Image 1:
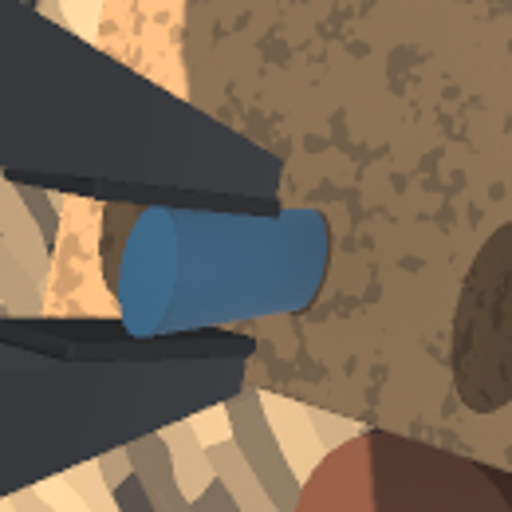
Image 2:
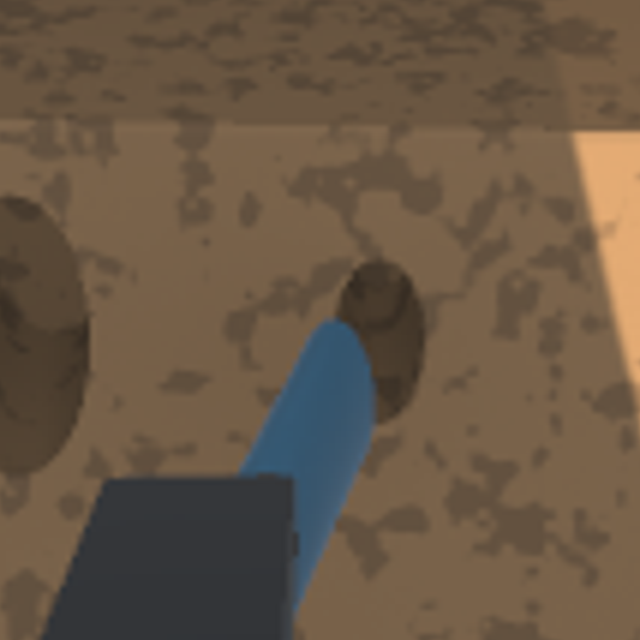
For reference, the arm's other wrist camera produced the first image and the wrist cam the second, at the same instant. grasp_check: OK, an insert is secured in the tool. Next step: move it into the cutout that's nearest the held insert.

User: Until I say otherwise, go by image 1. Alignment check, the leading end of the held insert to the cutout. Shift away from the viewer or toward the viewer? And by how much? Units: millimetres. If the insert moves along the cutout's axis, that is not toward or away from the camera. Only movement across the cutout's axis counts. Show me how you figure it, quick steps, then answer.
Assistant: Image 1: tip at (302, 259), cutout at (304, 263)
Image 2: tip at (336, 398), cutout at (378, 344)
Let g be the gap along the axis, d the offset away from image 1's camera, and s the offset downward in image 1
s ≈ -0.4 mm
In image 1 it looks 0.3 mm out along the axis: 0.49 g + 0.87 d = 0.3
In image 2 it looks 3.8 mm out along the axis: 0.49 g - 0.15 d - 0.86 s = 3.8
Solving: g = 6.1 mm, d = -3.1 mm
Answer: 3.1 mm away

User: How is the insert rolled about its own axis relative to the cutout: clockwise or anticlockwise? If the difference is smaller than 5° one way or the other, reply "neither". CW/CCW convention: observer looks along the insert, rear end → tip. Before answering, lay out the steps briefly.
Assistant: Across its tip, its midline runs from (293, 308) to (311, 209)
Matched to the cutout, that would run from (291, 308) to (313, 210)
So it's rolled about 2° anticlockwise
Answer: neither

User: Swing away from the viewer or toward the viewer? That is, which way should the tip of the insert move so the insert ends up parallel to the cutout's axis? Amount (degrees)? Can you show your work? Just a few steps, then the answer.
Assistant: Tip at (302, 259)
30 mm back along its center line: (216, 266)
If it were straight, that would be at (161, 251)
The difference has a component of 51.6 px toward the viewer
At about 7.94 px/mm, that's 51.6 / 7.94 = 6.5 mm
Its rear end leans asin(6.5 / 30) = 13° that way, so its tip points away from the viewer
Answer: 13° toward

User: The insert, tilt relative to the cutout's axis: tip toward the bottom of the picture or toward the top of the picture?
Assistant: Up
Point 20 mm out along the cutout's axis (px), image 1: (218, 258)
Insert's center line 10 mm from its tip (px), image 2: (300, 474)
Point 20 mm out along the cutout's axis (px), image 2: (375, 499)
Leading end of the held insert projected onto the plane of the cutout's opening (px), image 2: (338, 356)
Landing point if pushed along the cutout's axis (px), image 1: (326, 260)
